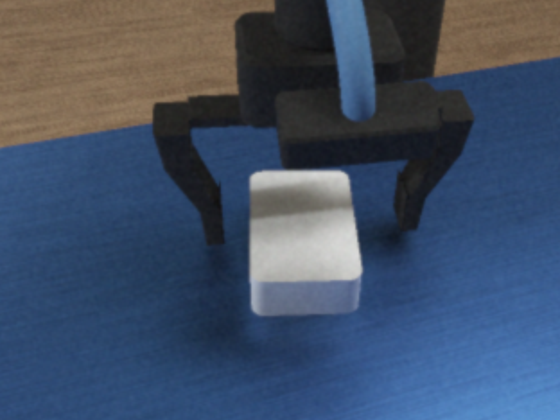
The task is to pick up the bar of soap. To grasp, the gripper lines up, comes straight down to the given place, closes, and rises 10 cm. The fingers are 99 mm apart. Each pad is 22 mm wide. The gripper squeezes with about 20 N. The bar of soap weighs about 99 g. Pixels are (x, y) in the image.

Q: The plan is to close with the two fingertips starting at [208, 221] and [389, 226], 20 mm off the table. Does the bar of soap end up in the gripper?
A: Yes.
